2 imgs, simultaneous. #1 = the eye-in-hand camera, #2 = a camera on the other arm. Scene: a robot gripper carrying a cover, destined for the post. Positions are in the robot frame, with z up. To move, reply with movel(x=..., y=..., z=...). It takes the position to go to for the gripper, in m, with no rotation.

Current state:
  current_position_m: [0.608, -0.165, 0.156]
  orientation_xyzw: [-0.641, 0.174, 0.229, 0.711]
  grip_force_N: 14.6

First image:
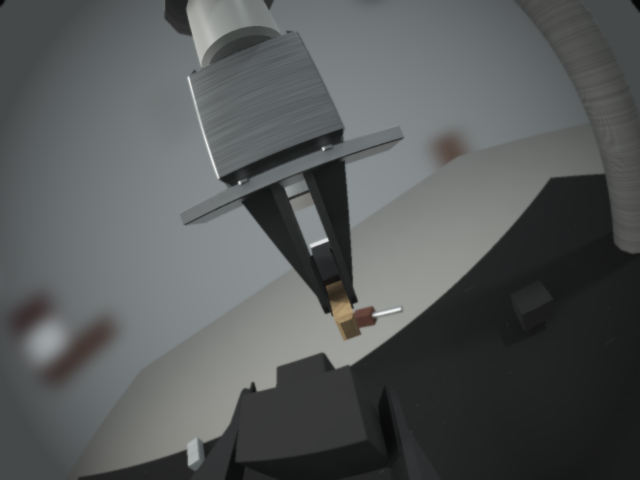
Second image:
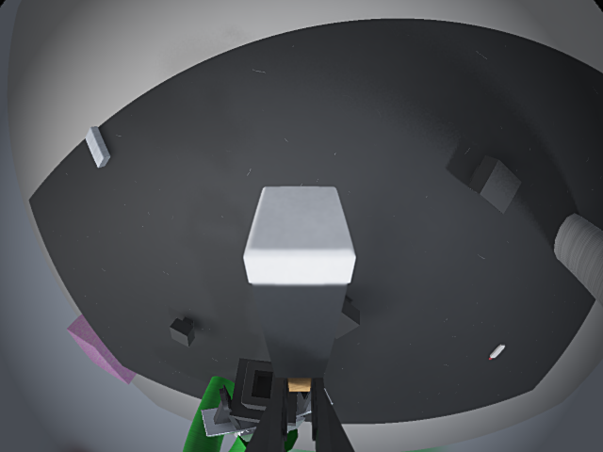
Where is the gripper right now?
[0.608, -0.165, 0.156]
